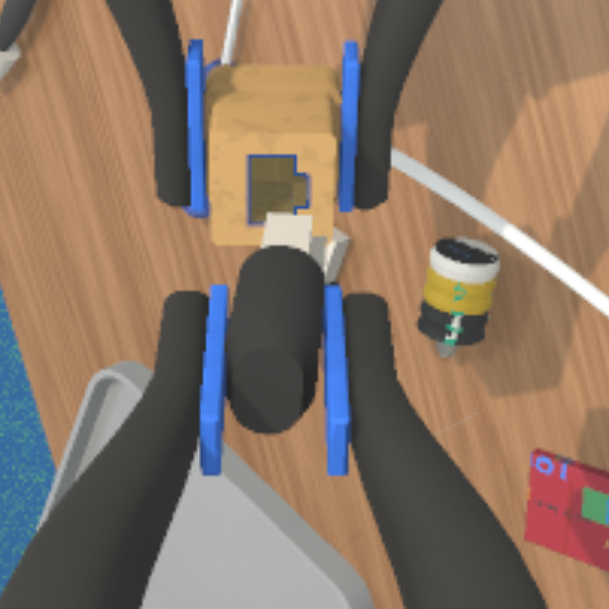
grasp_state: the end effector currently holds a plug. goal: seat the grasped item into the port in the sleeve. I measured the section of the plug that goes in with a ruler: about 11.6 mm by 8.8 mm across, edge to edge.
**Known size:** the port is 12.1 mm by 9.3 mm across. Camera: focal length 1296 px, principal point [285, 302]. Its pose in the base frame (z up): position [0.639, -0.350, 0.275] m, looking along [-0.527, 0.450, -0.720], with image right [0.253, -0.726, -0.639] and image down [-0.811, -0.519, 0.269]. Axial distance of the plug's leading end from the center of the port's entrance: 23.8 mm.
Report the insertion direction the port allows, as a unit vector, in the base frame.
[0.00, 0.66, -0.75]
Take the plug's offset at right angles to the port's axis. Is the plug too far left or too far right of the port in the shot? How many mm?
Right, 2.7 mm
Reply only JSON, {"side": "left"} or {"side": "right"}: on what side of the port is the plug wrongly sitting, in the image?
{"side": "right"}
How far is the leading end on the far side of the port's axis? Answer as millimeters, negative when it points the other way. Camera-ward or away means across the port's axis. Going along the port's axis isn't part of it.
-3.1
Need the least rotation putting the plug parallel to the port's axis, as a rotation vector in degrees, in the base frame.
[5, -1, -1]
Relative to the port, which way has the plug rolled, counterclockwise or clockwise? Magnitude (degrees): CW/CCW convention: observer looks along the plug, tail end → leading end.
2° clockwise
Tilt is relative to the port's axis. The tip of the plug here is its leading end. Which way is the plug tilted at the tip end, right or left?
Right
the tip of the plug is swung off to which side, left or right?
right
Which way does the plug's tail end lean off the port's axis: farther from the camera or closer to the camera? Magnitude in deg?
3° closer
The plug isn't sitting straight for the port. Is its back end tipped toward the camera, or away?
Toward
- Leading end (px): [288, 248]
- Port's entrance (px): [271, 190]
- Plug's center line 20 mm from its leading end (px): [278, 317]
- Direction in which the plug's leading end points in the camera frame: [0.07, -0.50, 0.86]
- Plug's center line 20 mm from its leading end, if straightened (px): [289, 324]
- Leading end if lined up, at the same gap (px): [270, 266]
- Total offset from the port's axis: 4.1 mm
